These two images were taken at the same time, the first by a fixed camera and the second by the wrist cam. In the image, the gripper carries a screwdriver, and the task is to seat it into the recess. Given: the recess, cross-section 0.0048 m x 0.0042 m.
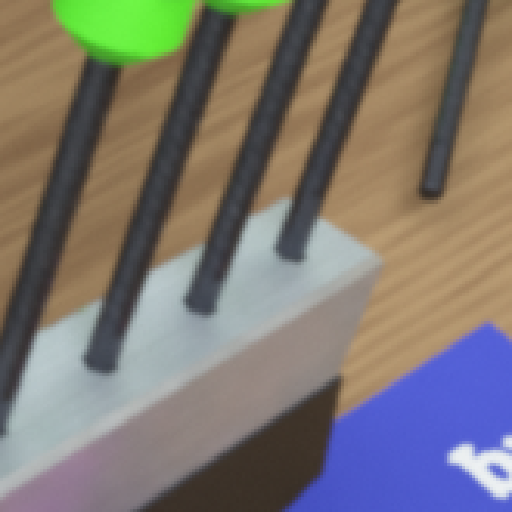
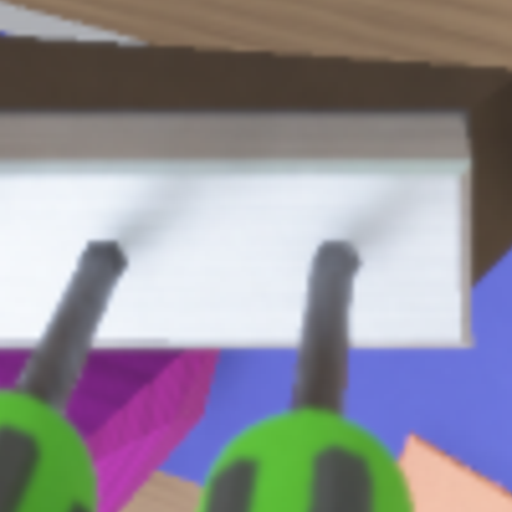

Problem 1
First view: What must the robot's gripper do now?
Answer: It's lined up and straight, so guide it straight in.
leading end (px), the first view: (288, 252)
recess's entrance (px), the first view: (290, 252)
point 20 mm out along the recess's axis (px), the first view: (339, 124)
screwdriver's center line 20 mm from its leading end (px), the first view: (336, 123)
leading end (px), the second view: (332, 263)
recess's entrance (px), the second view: (336, 263)
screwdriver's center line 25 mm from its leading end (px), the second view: (323, 352)
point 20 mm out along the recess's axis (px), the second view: (331, 334)
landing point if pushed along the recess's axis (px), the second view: (332, 262)
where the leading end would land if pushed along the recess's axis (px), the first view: (288, 253)
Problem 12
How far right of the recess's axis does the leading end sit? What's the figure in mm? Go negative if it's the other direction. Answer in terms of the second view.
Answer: 0
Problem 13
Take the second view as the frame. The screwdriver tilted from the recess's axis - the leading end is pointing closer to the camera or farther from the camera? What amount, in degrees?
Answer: 0 deg
